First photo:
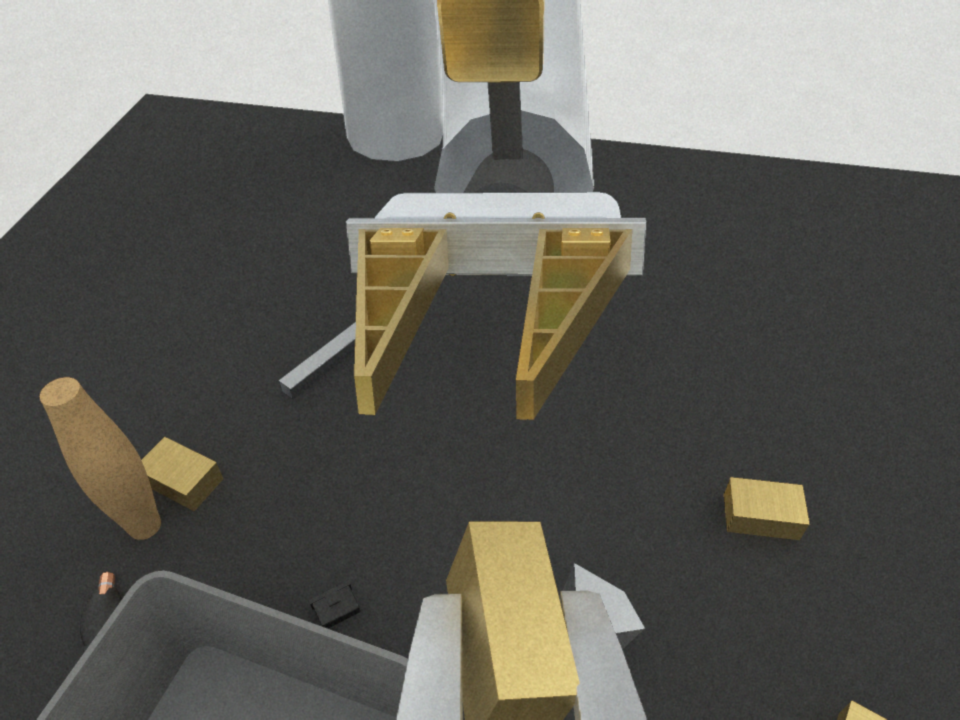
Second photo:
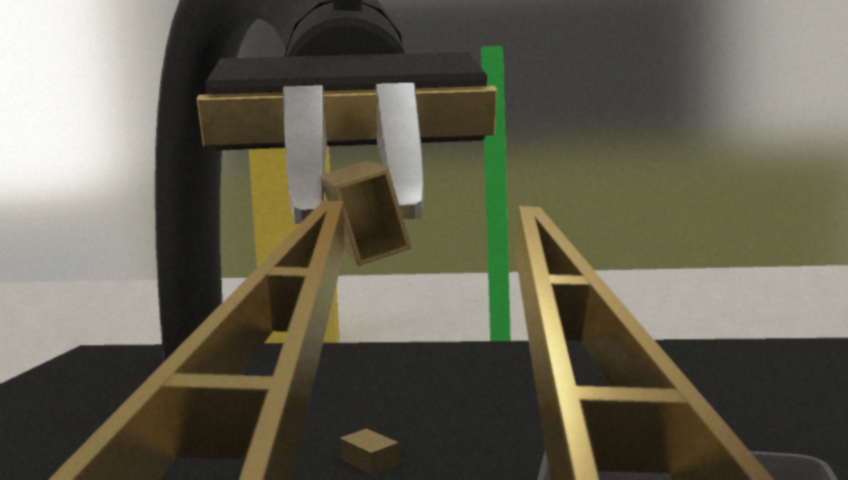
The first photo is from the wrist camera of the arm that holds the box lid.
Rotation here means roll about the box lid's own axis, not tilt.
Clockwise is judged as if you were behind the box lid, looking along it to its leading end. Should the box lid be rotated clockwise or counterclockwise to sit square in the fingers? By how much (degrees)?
Counterclockwise, 14°
